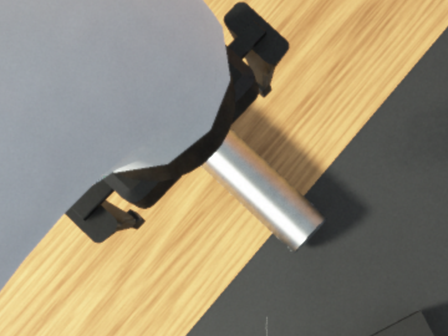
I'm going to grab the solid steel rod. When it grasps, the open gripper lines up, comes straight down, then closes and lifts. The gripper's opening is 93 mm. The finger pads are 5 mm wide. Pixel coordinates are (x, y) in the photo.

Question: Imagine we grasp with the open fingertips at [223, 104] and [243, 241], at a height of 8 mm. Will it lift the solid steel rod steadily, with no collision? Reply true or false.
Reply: false
